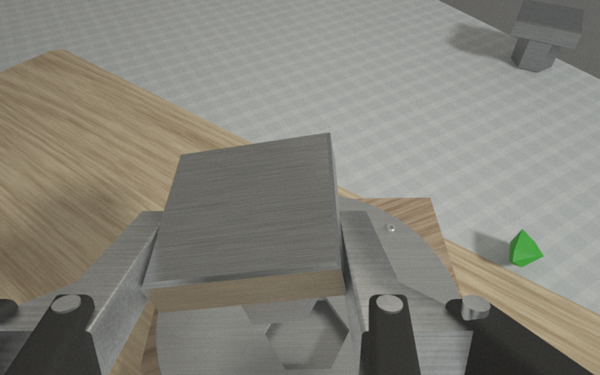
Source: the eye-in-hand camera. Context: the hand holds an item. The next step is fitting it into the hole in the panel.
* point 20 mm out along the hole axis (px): [307, 306]
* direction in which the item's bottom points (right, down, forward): [0.19, 0.68, 0.71]
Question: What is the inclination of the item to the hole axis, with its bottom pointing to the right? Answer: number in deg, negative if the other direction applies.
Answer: 11
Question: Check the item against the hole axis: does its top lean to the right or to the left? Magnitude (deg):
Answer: 11° left
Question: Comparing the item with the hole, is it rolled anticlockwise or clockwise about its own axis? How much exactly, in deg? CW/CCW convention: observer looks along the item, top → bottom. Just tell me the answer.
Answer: 1° clockwise
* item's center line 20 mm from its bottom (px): [266, 247]
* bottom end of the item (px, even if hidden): [281, 283]
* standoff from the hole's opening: 37.0 mm
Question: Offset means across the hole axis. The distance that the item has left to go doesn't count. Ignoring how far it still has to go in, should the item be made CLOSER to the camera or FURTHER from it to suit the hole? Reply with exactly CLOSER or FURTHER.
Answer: FURTHER
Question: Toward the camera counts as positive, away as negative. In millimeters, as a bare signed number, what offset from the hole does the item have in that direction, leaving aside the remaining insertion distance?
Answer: 0.8
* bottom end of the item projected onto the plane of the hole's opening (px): [284, 333]
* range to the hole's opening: 17.0 cm
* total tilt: 11°
